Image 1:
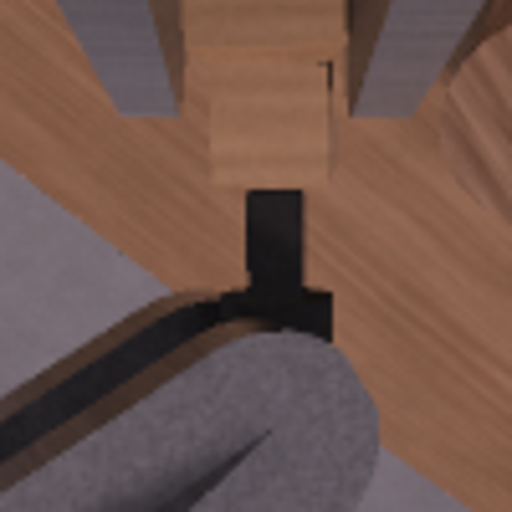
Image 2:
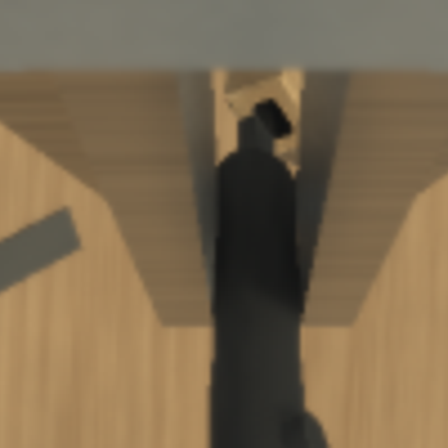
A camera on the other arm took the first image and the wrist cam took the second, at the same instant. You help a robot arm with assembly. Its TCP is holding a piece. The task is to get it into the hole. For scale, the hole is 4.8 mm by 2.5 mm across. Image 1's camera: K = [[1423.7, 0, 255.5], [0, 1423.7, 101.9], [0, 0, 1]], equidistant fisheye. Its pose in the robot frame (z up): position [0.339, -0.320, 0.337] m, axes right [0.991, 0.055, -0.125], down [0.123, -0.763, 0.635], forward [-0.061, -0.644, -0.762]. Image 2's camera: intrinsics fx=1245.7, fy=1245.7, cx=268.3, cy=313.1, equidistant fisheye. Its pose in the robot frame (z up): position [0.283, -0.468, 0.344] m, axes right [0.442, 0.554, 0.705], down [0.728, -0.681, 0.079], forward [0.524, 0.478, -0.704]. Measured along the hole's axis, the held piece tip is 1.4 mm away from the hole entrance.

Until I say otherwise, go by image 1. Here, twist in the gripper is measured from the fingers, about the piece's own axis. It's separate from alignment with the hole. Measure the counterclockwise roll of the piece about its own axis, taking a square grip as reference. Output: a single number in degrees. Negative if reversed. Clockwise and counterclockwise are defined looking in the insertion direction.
30
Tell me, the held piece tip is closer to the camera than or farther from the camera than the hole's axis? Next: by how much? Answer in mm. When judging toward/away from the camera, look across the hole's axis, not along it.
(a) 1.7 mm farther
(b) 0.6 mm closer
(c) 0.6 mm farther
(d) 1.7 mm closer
a
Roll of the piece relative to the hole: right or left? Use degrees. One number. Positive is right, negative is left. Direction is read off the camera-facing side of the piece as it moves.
-1
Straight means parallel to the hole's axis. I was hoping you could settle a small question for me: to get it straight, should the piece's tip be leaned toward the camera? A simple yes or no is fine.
Yes
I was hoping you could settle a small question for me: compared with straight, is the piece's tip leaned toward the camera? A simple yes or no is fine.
No
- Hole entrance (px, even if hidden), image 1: (275, 178)
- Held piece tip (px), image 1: (274, 190)
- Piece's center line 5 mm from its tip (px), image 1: (275, 252)
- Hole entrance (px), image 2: (273, 119)
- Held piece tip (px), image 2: (256, 131)
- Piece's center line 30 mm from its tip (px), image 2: (257, 347)
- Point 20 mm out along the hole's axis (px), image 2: (257, 259)
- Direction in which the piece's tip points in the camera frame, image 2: [-0.01, -0.70, 0.72]
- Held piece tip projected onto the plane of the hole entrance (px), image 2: (257, 123)
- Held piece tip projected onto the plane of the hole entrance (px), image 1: (274, 173)
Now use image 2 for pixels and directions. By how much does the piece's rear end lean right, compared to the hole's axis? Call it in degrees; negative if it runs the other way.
4
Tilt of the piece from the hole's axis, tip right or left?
Left
